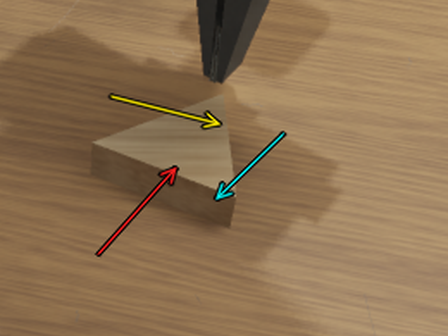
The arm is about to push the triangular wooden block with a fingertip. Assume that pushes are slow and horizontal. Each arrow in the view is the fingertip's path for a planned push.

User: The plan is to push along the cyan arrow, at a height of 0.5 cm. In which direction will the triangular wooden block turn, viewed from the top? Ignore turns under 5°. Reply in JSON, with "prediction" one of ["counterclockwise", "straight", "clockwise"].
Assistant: {"prediction": "clockwise"}
